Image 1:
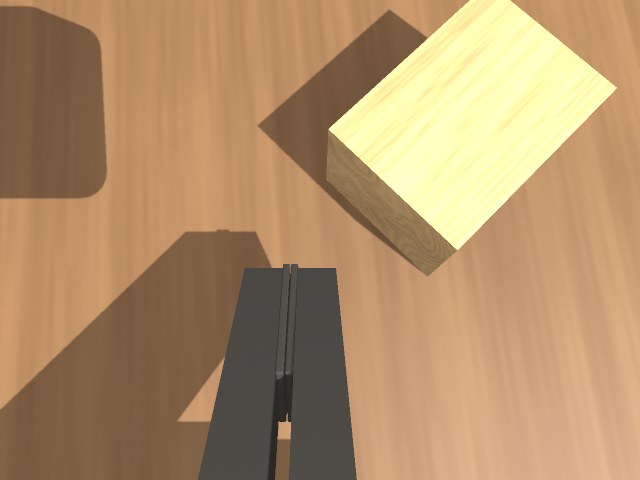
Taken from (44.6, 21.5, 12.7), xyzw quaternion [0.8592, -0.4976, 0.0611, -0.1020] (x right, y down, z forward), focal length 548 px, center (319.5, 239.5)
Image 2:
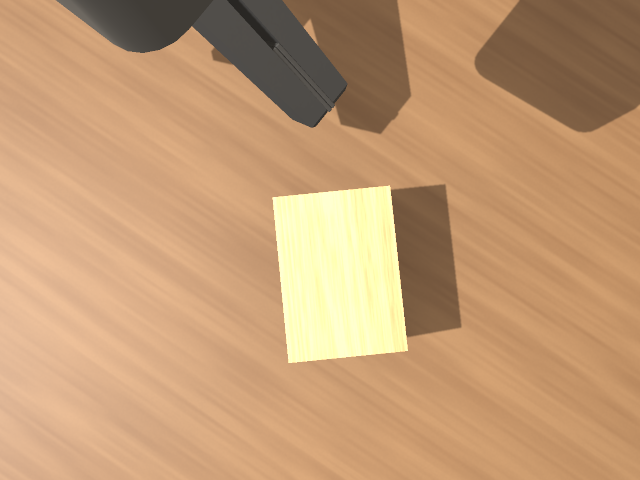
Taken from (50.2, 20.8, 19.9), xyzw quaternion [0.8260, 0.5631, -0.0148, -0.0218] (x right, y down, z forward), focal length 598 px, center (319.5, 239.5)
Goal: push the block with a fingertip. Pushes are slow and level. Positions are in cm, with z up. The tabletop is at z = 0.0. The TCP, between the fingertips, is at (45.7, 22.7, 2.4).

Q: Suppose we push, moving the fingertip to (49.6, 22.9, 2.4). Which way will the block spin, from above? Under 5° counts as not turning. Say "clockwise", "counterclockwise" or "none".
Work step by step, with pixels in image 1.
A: The push goes from (291, 287) to (381, 118).
In image 1, it goes mostly up.
The center of mass is at (456, 138). Projected to the push's height, it's at (468, 118).
The push's line passes left of the center of mass.
Pushing up, left of the center of mass, turns it clockwise.
Answer: clockwise

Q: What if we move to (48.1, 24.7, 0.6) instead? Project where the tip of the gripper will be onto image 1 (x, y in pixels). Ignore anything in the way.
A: (274, 166)

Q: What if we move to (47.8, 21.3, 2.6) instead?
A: (409, 225)
